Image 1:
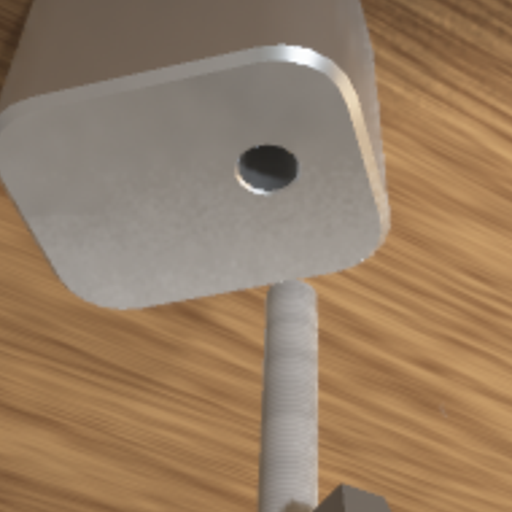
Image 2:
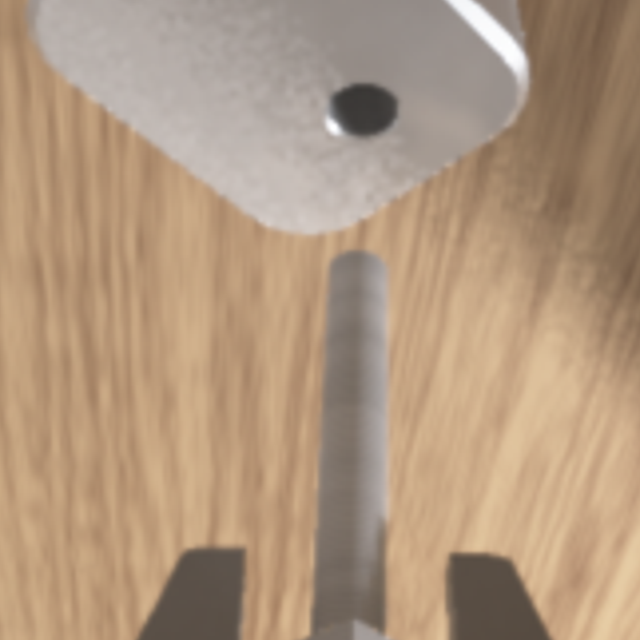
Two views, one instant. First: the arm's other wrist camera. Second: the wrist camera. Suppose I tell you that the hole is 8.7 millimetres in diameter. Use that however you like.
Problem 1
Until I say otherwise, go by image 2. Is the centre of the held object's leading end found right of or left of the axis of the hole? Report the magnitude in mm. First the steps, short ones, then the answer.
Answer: Tip at (357, 267), hole at (363, 112)
Gap along the axis ≈ 21.7 mm
Pushed straight in, it lands at (357, 137)
Its miss has a component of 5.5 px left
Scale that way ≈ 8.07 px/mm
Offset = 5.5 / 8.07 = 0.7 mm
Final answer: 0.7 mm left
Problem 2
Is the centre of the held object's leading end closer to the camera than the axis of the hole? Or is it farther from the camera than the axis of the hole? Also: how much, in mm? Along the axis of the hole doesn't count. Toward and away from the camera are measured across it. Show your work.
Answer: Image 2: tip at (357, 267), hole at (363, 112)
Image 1: tip at (291, 294), hole at (267, 170)
Let g be the gap along the axis, d the offset away from image 2's camera, and s the offset to the right in image 2
s ≈ -0.7 mm
In image 2 it looks 17.3 mm out along the axis: 0.65 g + 0.76 d = 17.3
In image 1 it looks 3.5 mm across the axis (right is positive): 0.91 d + 0.42 s = 3.5
Solving: g = 21.7 mm, d = 4.2 mm
Final answer: 4.2 mm farther
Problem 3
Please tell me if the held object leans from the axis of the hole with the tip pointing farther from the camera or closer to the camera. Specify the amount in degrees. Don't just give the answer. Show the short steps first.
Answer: If it were straight, the held object would be seen about 48° from end-on
It's seen about 47° from end-on
Its rear end leans 48 - 47 = 1° closer to the camera, so its tip points farther from the camera
Final answer: 1° farther
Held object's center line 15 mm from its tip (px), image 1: (289, 389)
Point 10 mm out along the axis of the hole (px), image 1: (266, 218)
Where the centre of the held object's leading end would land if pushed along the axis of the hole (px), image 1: (291, 183)
